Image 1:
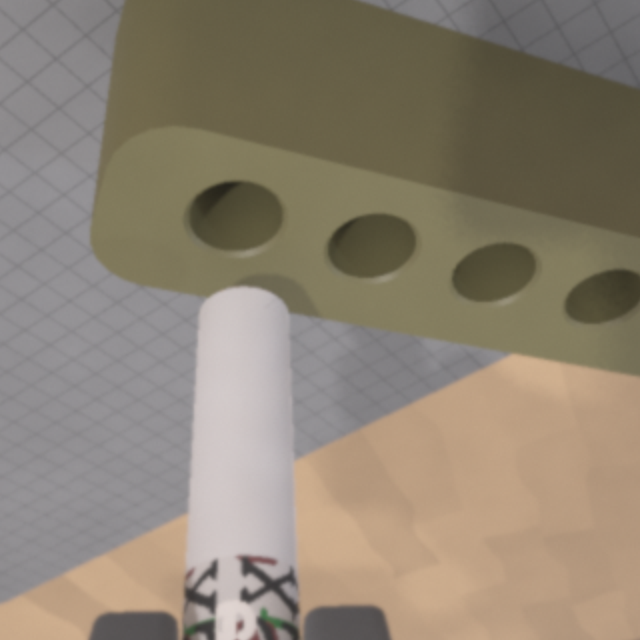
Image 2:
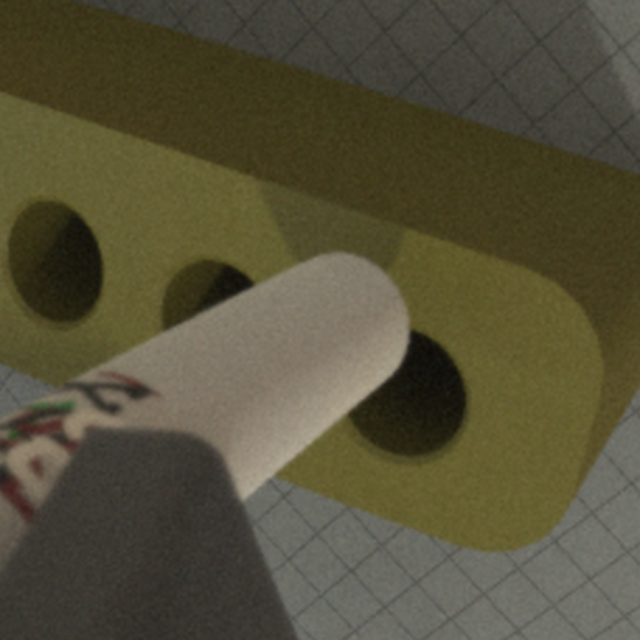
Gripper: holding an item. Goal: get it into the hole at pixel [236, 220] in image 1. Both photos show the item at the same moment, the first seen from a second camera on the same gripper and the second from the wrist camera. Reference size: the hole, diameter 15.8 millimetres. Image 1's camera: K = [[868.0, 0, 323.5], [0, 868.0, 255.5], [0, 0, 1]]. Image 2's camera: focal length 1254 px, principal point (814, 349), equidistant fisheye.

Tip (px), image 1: (244, 311)
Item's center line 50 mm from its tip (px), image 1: (241, 613)
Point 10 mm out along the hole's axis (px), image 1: (238, 263)
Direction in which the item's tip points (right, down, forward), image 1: [-0.06, -0.73, 0.68]
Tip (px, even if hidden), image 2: (346, 321)
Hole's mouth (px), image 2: (399, 395)
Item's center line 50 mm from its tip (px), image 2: (88, 494)
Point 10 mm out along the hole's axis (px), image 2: (365, 426)
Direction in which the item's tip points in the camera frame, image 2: [0.02, -0.26, 0.97]
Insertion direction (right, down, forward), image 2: [0.07, -0.30, 0.95]
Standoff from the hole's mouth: 10 mm
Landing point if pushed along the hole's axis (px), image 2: (382, 296)
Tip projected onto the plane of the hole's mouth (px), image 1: (242, 270)
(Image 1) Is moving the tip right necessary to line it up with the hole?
No
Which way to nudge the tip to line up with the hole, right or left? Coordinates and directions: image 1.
Left
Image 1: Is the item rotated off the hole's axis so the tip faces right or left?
Right
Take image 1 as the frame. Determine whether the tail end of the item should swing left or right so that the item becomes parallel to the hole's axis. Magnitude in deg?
Right, 3 deg
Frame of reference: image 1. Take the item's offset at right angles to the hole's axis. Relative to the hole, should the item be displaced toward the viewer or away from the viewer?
Toward the viewer
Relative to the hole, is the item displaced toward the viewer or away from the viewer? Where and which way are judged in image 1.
Away from the viewer
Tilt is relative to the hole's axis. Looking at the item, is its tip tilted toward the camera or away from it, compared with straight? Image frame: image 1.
toward
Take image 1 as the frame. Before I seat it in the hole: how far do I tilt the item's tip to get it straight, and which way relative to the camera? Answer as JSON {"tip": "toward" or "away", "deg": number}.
{"tip": "away", "deg": 3}
